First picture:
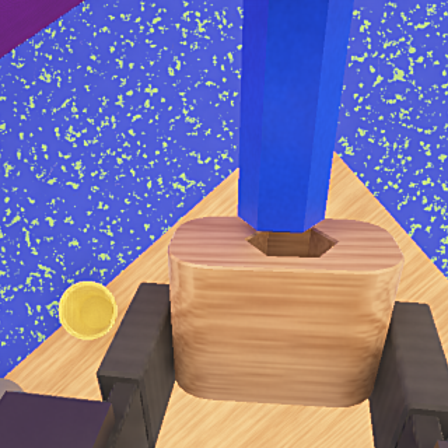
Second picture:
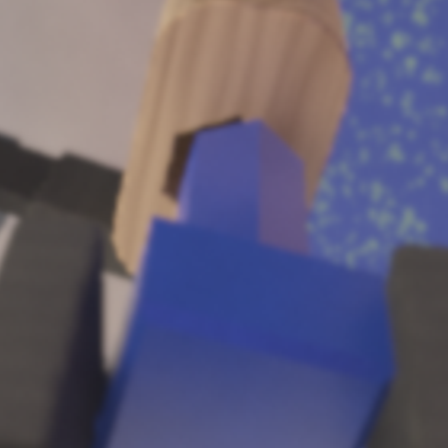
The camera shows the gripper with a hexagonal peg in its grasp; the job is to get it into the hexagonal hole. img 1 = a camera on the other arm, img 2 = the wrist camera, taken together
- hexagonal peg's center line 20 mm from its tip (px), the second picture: (236, 273)
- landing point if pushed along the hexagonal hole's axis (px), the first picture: (279, 235)
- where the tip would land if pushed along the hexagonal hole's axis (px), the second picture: (241, 163)
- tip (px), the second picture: (241, 173)
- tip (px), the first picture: (280, 219)
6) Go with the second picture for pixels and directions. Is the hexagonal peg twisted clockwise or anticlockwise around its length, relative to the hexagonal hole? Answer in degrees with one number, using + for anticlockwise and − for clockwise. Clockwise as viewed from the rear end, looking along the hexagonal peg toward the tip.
-2
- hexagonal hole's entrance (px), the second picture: (222, 175)
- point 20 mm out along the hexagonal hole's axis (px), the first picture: (306, 80)
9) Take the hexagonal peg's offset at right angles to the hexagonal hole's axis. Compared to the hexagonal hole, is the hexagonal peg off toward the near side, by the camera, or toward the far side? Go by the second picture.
Toward the near side, 1 mm.
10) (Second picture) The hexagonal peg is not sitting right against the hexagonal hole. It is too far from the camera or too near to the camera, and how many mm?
Too near to the camera, by 1 mm.
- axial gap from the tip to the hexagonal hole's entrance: 2 mm
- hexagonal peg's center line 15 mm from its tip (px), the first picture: (289, 102)
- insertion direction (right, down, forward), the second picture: [0.14, -0.55, 0.83]
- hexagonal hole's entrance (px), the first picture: (291, 240)
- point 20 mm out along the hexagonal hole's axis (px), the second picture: (215, 271)
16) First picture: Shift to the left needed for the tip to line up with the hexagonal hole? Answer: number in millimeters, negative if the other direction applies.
-2
